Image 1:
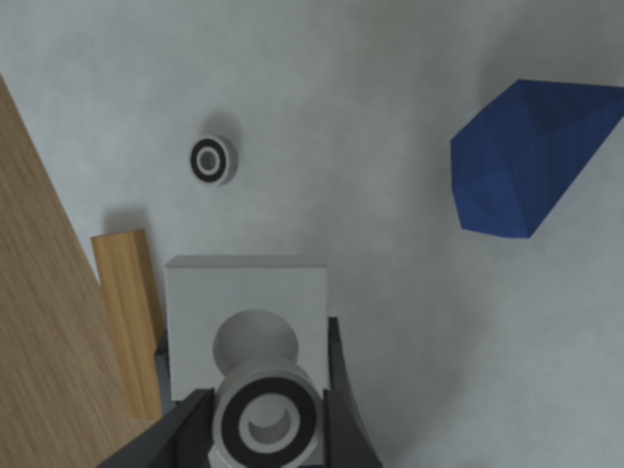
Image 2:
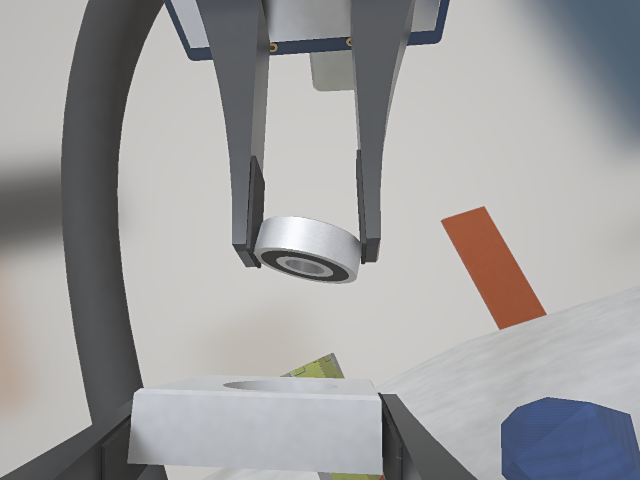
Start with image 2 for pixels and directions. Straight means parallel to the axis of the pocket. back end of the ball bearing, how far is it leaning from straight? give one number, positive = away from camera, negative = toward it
+5°
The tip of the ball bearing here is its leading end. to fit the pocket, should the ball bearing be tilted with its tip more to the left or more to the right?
right
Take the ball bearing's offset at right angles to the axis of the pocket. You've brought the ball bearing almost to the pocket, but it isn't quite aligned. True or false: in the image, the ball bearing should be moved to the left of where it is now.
True
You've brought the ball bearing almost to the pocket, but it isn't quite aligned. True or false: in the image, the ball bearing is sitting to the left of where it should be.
False
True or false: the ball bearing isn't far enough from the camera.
True
